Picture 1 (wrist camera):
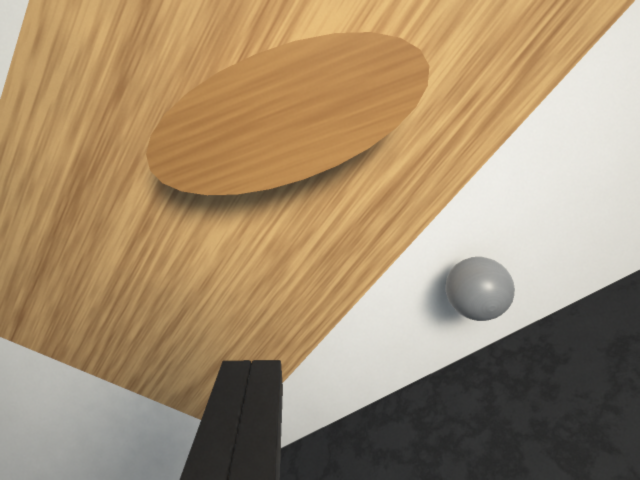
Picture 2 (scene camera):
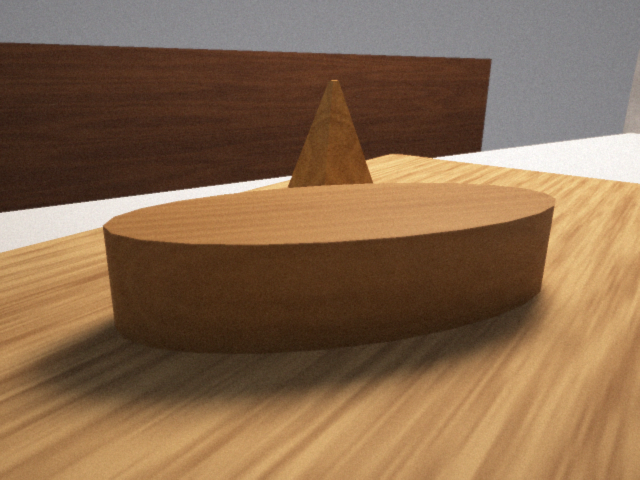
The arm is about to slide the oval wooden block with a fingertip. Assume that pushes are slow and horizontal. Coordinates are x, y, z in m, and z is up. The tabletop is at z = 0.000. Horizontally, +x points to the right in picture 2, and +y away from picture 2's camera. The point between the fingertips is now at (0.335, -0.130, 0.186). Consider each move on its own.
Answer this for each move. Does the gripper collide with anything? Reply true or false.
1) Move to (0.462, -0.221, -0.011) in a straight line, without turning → true
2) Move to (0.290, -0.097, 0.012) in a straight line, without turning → true
